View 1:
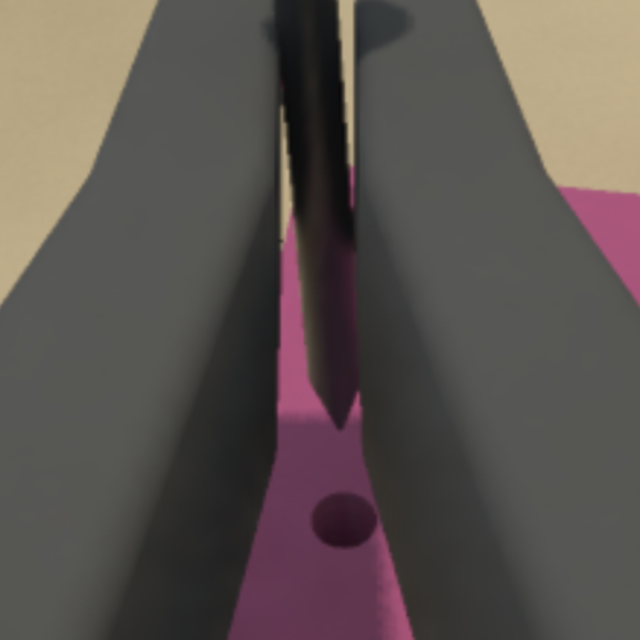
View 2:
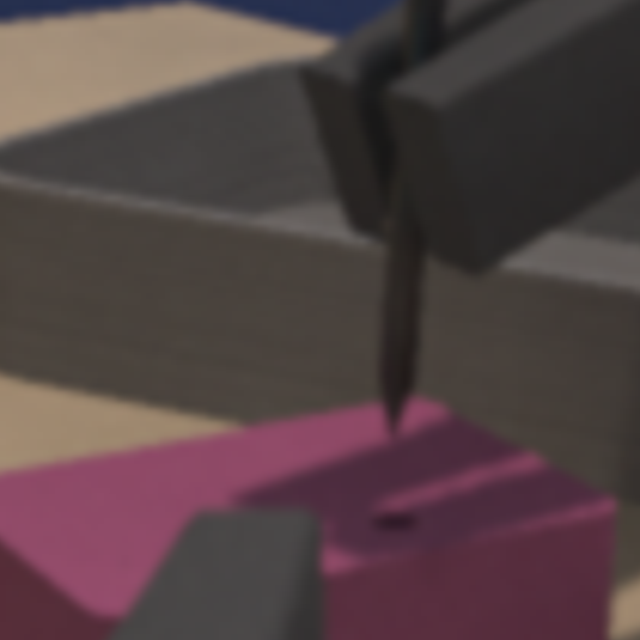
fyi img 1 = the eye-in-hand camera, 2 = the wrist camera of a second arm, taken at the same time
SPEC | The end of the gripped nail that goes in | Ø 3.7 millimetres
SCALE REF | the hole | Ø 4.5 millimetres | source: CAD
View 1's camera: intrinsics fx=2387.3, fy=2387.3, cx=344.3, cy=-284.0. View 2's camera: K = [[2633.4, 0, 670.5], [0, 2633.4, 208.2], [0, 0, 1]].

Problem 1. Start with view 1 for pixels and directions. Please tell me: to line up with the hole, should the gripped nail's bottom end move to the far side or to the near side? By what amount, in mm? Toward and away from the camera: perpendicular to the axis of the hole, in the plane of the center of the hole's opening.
Near side, 0.8 mm
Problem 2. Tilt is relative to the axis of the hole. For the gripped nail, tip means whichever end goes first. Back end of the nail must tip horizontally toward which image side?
Right
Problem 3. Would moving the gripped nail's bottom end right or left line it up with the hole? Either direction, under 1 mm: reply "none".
none
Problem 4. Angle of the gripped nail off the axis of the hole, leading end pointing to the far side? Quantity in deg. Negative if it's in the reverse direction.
1
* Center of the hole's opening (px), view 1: [344, 520]
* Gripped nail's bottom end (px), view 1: [340, 427]
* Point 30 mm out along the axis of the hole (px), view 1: [345, 208]
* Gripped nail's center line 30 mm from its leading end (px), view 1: [314, 104]
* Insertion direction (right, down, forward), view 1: [0.00, 0.82, 0.57]
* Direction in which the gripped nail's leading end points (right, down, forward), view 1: [0.05, 0.80, 0.59]
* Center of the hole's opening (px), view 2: [395, 521]
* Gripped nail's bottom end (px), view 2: [392, 434]
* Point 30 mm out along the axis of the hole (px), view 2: [402, 208]
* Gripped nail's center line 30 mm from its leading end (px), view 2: [417, 117]
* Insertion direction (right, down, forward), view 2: [-0.05, 0.97, 0.25]
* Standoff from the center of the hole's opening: 8.7 mm
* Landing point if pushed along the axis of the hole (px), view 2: [390, 524]
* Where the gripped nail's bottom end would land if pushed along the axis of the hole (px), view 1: [340, 510]
